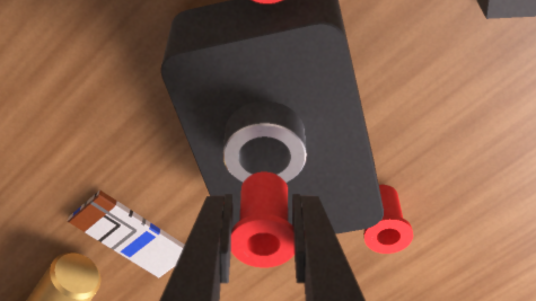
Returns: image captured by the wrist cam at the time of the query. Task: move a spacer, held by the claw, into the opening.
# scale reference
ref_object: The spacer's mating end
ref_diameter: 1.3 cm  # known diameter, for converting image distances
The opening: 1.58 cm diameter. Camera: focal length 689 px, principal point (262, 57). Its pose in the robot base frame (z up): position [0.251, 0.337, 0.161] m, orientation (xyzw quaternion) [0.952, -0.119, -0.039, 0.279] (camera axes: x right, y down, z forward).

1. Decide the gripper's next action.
It's lined up and straight, so guide it straight in.

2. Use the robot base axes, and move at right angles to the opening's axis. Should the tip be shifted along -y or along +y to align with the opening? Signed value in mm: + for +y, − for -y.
-1

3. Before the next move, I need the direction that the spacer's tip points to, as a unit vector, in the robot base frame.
[0.00, -0.01, -1.00]

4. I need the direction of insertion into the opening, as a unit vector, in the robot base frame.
[0.00, 0.00, -1.00]

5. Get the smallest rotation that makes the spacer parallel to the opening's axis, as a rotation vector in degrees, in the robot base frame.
[0, 0, 0]

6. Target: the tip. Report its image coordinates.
(264, 189)

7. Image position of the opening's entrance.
(264, 157)

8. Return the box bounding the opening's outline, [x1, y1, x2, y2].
[238, 136, 290, 176]

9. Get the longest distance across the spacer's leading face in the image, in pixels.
46

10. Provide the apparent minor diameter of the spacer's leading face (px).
34

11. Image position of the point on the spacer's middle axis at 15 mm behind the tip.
(263, 229)

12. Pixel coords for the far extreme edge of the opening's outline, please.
(264, 176)

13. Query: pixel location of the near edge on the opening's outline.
(264, 136)

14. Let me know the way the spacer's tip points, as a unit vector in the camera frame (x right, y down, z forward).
[0.01, -0.54, 0.84]

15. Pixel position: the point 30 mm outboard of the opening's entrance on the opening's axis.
(263, 232)

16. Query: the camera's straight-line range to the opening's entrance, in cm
20.7 cm

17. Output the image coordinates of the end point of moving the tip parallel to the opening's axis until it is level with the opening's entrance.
(264, 155)
